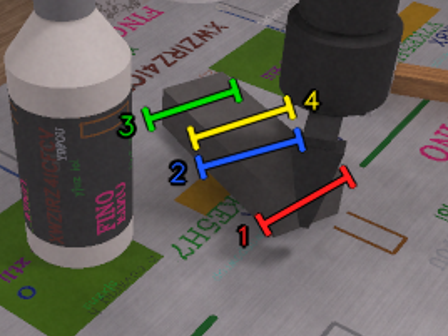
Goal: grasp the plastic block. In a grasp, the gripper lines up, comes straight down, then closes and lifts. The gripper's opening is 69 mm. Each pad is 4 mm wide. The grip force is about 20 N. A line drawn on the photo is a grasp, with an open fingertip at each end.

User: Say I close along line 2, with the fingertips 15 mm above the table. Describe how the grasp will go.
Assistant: It's held firmly, and lifts cleanly.
